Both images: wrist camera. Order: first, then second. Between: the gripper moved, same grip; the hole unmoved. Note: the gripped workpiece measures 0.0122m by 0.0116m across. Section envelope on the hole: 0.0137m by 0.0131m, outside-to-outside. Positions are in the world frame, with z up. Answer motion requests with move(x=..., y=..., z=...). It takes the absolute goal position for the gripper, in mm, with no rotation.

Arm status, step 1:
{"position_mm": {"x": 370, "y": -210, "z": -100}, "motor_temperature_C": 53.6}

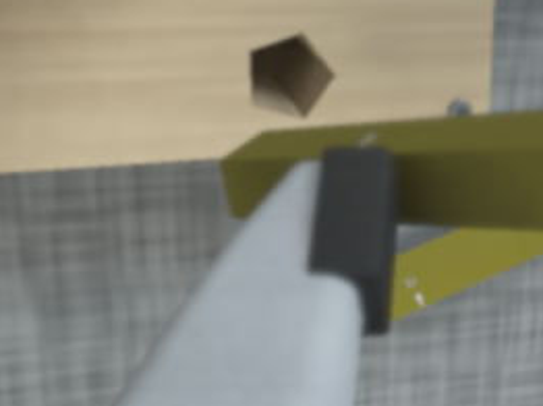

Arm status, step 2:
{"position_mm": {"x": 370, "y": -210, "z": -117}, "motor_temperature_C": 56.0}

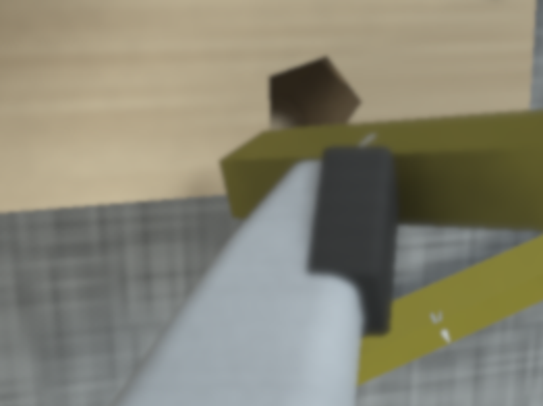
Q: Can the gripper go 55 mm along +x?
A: move(x=425, y=-210, z=-117)
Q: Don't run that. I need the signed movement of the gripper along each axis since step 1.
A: {"x": 0, "y": 0, "z": -17}
